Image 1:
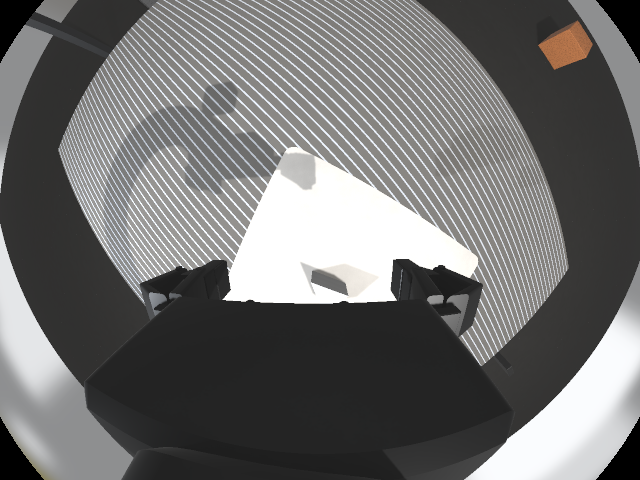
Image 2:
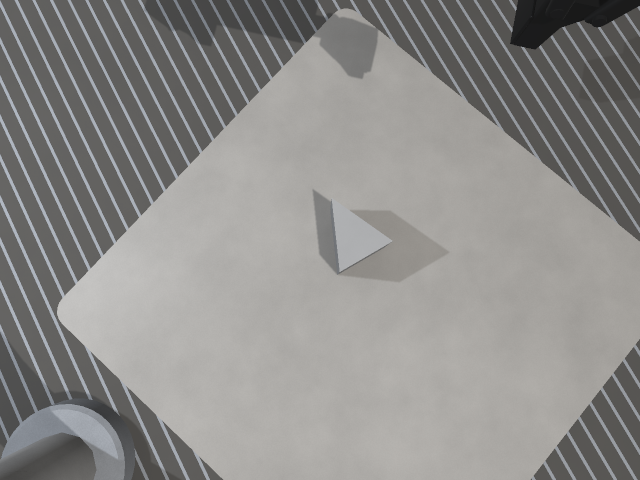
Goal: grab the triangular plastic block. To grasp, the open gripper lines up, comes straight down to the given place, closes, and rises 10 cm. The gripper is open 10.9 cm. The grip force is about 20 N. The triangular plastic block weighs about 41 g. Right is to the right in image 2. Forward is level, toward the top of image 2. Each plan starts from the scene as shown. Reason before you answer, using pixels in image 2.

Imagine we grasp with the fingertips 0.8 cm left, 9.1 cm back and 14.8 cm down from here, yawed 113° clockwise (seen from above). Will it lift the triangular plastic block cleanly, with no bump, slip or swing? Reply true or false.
Open fingertips: (305, 307) and (390, 188)
Their height above the table: 2.7 cm
Way in: clear.
The fingers overlap it by 1.6 cm from their tips.
Width at the pads: 3.9 cm
Once gripped, the pads press on it head-on.
Weight: about 41 g
Center of mass: (352, 240), 0.5 cm horizontally from the middle of where it's gripped
The pads can hold that.
Answer: true

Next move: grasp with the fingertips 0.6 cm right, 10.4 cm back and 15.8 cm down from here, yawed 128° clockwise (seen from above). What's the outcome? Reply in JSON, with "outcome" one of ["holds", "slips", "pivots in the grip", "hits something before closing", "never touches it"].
Open fingertips: (309, 311) and (420, 220)
Their height above the table: 1.8 cm
Way in: clear.
The fingers overlap it by 2.6 cm from their tips.
Width at the pads: 4.1 cm
Once gripped, the pads press on it head-on.
Weight: about 41 g
Center of mass: (352, 240), 1.5 cm horizontally from the middle of where it's gripped
The pads can hold that.
Answer: {"outcome": "holds"}

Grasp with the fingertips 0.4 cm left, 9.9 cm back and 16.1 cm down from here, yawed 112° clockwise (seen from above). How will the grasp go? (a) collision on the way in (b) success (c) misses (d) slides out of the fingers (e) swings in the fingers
Open fingertips: (310, 317) and (391, 201)
Their height above the table: 1.4 cm
Way in: clear.
The fingers overlap it by 2.9 cm from their tips.
Width at the pads: 3.9 cm
Once gripped, the pads press on it head-on.
Weight: about 41 g
Center of mass: (352, 240), 0.9 cm horizontally from the middle of where it's gripped
The pads can hold that.
Answer: b

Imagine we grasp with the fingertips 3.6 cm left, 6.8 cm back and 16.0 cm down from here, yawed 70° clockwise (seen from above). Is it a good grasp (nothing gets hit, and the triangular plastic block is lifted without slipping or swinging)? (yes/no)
Open fingertips: (302, 150) and (319, 288)
Their height above the table: 1.5 cm
Way in: clear.
Between the pads: nothing. They close 0.5 cm to the side of it.
Answer: no
